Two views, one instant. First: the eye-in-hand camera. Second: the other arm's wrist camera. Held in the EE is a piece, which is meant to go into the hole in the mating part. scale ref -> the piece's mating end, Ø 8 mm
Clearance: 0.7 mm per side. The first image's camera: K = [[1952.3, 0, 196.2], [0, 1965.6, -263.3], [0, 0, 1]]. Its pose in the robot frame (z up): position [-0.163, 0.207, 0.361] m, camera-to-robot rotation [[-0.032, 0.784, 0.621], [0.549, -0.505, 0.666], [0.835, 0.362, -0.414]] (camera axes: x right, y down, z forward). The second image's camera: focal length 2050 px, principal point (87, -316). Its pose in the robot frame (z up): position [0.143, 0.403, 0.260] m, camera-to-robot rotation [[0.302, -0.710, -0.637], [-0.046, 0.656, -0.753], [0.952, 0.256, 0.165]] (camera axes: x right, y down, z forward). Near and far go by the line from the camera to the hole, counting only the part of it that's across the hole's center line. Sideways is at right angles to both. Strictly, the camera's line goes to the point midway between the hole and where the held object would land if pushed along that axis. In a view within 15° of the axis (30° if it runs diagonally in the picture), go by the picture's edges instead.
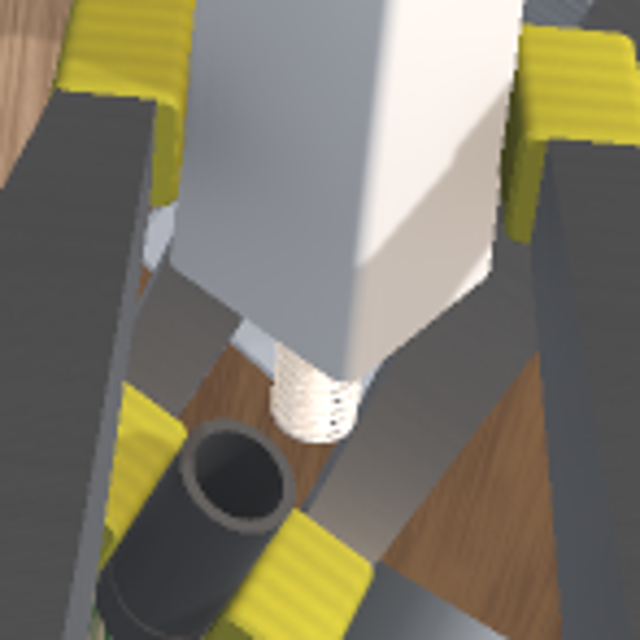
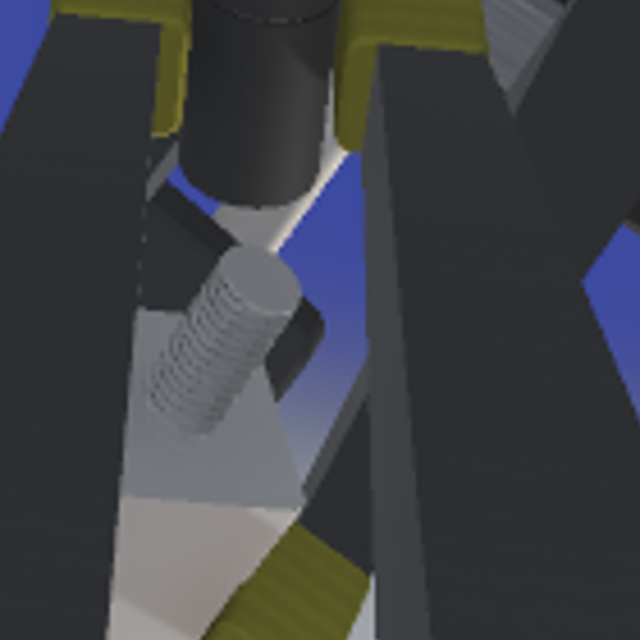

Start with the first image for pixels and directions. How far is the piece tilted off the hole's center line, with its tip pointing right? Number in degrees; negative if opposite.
20

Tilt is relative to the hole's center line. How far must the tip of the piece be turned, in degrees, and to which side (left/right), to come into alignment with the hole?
20 degrees, left

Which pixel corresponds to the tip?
(313, 412)

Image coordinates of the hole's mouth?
(238, 474)

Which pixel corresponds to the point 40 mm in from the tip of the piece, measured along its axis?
(354, 52)

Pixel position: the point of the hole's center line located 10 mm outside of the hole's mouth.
(279, 414)

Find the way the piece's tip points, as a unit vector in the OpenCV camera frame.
[-0.06, 0.89, 0.45]

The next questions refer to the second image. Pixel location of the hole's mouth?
(248, 160)

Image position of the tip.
(262, 277)

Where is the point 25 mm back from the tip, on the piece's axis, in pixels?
(147, 453)

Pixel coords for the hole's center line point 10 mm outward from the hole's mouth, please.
(238, 250)

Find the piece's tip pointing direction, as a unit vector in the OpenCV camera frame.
[0.39, -0.79, -0.47]

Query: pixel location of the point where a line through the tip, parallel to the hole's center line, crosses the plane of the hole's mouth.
(276, 156)

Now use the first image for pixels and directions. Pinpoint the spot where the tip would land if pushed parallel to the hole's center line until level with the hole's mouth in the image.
(255, 496)
